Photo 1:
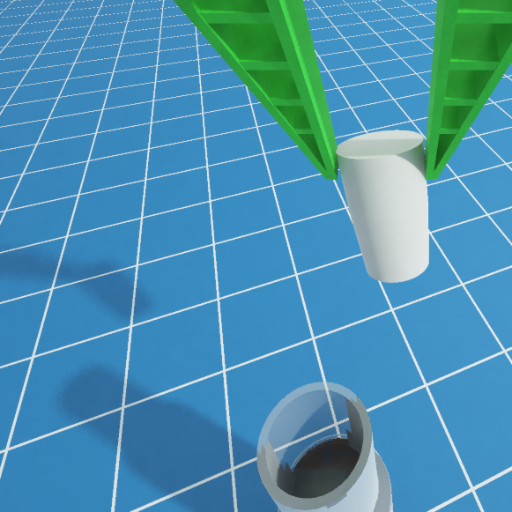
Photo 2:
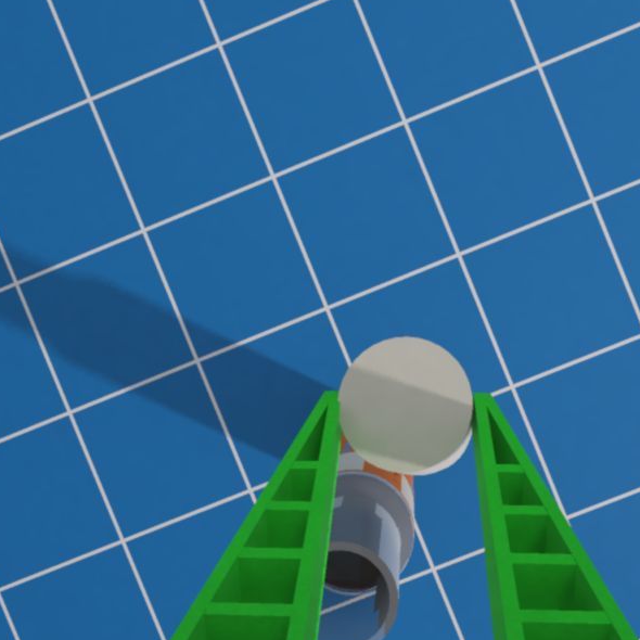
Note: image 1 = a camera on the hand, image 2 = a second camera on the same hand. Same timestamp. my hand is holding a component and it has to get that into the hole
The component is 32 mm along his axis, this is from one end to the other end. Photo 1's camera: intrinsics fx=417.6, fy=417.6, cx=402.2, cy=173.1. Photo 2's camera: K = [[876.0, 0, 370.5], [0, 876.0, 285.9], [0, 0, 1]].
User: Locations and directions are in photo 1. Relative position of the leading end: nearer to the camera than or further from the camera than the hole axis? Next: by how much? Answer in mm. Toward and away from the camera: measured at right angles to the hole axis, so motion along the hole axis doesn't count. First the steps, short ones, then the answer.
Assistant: Photo 1: leading end at [397, 263], hole at [315, 439]
Photo 2: leading end at [426, 427], hole at [340, 599]
Let g be the gap along the axis, d the offset away from photo 1's camera, and s the offset to the right in photo 1
s ≈ 22.7 mm
In photo 1 it looks 25.8 mm out along the axis: 0.36 g + 0.89 d - 0.29 s = 25.8
In photo 2 it looks -31.6 mm out along the axis: 0.37 g - 0.86 d - 0.34 s = -31.6
Solving: g = 10.3 mm, d = 32.2 mm
Final answer: further, 32.2 mm
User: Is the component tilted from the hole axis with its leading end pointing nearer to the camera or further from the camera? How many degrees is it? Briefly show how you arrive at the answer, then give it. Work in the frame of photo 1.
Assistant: If it were straight, the component would be seen about 39° from end-on
It's seen about 57° from end-on
Its tail end leans 57 - 39 = 18° further from the camera, so its leading end points nearer to the camera
Final answer: nearer, 18°
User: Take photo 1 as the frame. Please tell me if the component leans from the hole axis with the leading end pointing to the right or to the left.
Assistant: right
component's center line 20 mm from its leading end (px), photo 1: [386, 191]
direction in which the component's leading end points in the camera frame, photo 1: [0.12, 0.92, 0.37]
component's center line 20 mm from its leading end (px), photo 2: [413, 413]
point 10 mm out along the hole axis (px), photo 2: [335, 620]
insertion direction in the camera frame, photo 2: [0.04, -0.03, 1.00]
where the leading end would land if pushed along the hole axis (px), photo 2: [425, 416]
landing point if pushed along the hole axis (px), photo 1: [397, 288]
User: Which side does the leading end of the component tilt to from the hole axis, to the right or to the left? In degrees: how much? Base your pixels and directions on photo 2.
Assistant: right, 9°
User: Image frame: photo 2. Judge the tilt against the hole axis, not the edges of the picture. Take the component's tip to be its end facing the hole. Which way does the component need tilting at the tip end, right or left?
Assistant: Left
